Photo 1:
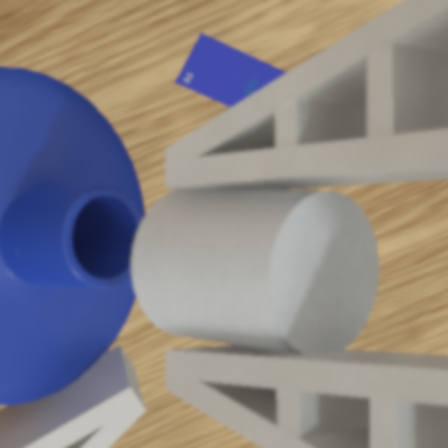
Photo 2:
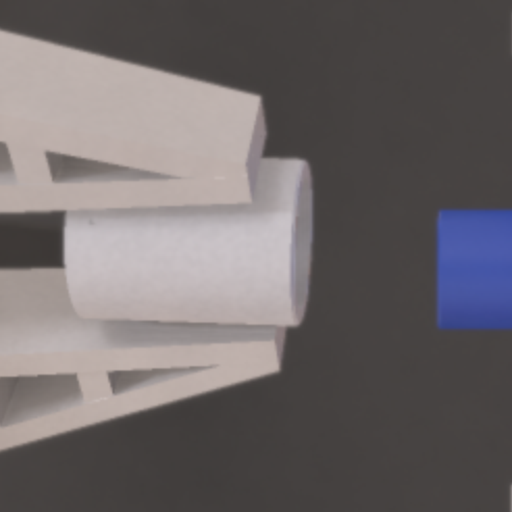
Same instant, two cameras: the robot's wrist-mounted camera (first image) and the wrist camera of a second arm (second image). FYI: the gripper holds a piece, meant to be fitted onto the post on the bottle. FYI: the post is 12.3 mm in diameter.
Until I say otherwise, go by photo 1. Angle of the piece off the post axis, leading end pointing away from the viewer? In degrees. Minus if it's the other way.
-0.7

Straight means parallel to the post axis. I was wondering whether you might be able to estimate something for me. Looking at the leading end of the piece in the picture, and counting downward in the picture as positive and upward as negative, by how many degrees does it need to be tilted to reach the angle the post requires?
+2.3°

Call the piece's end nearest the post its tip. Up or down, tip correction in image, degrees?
Down 2.3°

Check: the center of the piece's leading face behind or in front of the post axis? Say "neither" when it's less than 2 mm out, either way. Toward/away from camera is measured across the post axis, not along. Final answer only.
neither

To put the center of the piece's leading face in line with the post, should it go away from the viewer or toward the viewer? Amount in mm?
1 mm toward

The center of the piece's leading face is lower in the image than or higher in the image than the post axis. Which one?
lower

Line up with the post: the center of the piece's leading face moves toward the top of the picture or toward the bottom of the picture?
up

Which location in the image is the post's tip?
(105, 237)

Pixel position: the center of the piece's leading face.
(187, 261)

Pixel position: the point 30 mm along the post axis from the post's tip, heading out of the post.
(286, 240)

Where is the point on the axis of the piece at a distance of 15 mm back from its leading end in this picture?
(284, 270)

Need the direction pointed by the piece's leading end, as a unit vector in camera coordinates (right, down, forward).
[-0.72, -0.05, 0.69]

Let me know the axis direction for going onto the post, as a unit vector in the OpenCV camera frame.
[-0.72, -0.01, 0.70]

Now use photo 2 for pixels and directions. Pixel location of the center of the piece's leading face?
(303, 243)

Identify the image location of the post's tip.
(438, 269)

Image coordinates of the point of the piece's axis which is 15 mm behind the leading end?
(150, 236)

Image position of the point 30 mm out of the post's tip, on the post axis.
(138, 268)

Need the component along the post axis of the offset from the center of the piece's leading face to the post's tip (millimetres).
14

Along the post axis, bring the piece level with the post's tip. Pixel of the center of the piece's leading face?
(438, 243)

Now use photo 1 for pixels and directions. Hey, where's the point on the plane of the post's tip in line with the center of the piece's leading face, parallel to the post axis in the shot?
(112, 258)
